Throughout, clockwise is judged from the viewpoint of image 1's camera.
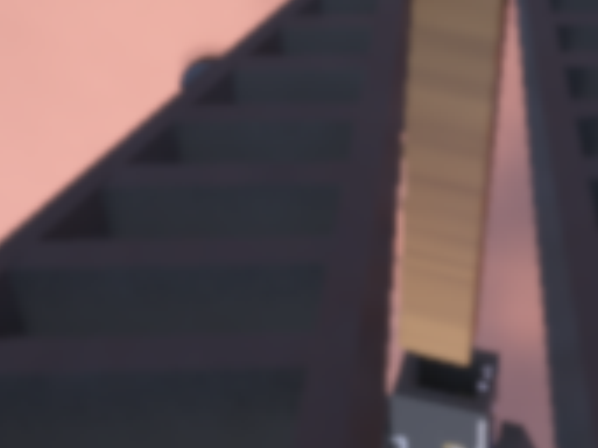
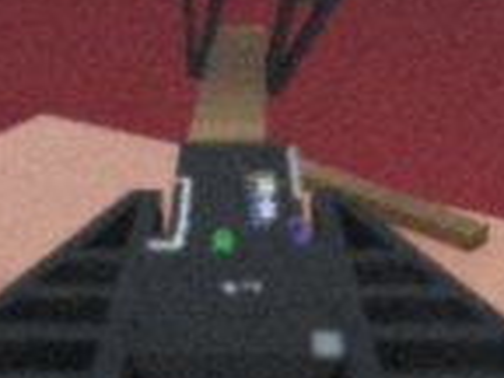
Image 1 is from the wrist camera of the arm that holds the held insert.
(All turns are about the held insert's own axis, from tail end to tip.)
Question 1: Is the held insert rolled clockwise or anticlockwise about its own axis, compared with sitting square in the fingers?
clockwise
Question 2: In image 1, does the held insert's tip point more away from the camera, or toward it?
away
